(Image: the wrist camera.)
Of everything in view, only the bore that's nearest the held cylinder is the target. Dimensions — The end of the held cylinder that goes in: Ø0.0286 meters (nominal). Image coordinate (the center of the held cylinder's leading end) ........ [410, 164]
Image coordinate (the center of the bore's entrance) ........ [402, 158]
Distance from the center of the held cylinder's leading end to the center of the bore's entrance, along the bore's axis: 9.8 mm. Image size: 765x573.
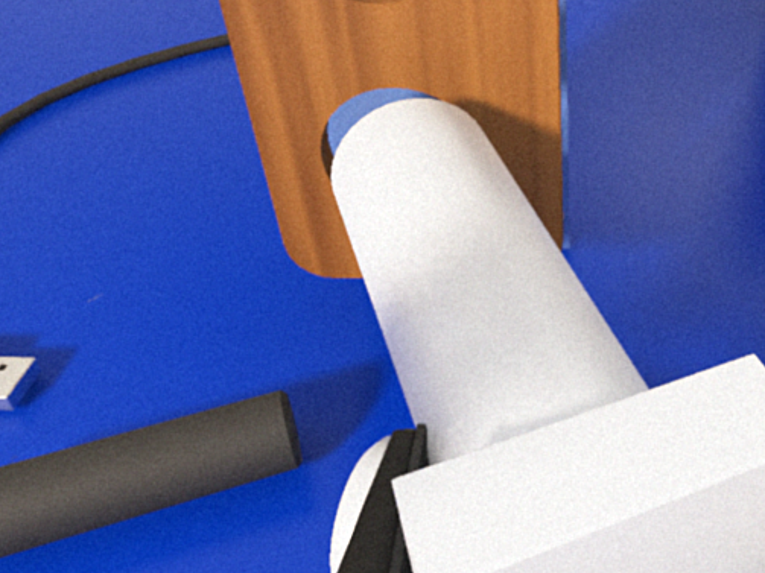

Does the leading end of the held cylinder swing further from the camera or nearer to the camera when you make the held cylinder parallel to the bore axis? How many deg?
Nearer, 7 degrees

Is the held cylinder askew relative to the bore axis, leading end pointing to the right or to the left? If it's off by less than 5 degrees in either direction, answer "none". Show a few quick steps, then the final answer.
Leading end at [410, 164]
50 mm back along its center line: [498, 344]
If it were straight, that would be at [362, 368]
The difference has a component of 127.0 px to the right
At about 7.29 px/mm, that's 127.0 / 7.29 = 17.4 mm
Its rear end leans asin(17.4 / 50) = 20° that way, so its leading end points to the left
Answer: Left

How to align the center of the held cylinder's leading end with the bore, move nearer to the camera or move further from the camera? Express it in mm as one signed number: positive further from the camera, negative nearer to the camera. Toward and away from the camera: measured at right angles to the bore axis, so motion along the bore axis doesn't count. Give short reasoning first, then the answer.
Leading end at [410, 164], bore at [402, 158]
Gap along the axis ≈ 9.8 mm
Pushed straight in, it lands at [417, 135]
Its miss has a component of 26.0 px nearer to the camera
Scale that way ≈ 4.3 px/mm
Offset = 26.0 / 4.3 = 6.0 mm
Answer: 6.0

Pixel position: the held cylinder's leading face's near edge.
[422, 103]

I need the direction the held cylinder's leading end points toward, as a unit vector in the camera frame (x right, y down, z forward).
[-0.41, -0.54, 0.73]

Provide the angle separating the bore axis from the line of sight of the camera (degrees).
35 degrees

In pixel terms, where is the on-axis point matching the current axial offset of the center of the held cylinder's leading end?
[395, 187]
